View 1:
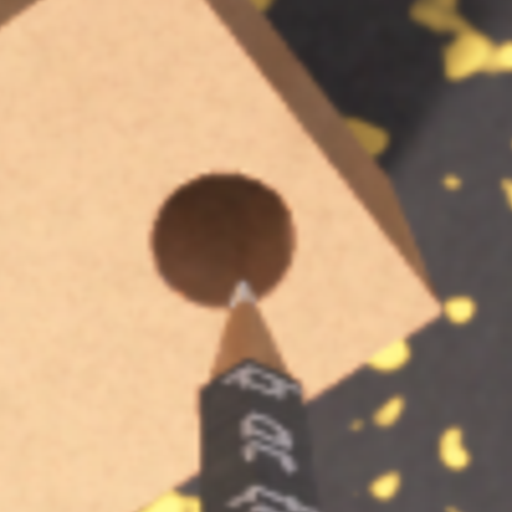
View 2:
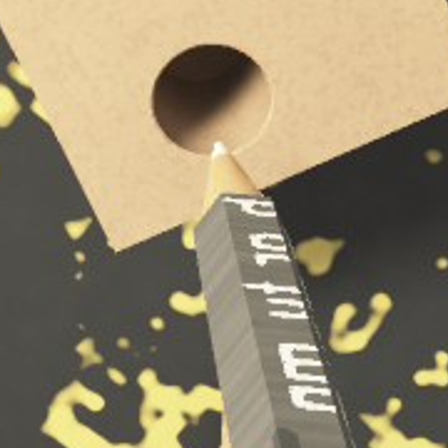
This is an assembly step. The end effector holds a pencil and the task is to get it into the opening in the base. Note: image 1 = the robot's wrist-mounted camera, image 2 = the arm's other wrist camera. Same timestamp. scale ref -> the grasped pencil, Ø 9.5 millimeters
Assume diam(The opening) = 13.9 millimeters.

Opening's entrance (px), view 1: (224, 240)
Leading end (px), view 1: (242, 286)
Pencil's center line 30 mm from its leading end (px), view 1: (256, 461)
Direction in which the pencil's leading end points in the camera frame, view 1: [0.09, -0.25, 0.96]
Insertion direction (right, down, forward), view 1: [0.04, -0.24, 0.97]
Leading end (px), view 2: (219, 145)
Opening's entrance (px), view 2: (212, 101)
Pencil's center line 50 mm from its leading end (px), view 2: (278, 386)
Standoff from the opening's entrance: 10.4 mm
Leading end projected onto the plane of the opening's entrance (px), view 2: (211, 108)
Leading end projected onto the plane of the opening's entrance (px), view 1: (233, 240)
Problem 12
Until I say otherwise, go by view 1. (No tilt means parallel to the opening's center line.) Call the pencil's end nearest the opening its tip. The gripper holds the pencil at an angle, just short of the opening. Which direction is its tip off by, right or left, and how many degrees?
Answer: Right, 3 degrees
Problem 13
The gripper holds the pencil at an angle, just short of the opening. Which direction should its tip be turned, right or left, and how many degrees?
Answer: Left, 3 degrees
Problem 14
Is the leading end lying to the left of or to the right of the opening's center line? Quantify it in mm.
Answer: Right, 0.9 mm
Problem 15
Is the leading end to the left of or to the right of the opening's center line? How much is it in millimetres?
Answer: Right, 0.9 mm
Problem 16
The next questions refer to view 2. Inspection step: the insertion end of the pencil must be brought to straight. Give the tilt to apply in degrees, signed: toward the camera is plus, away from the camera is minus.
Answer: 2°
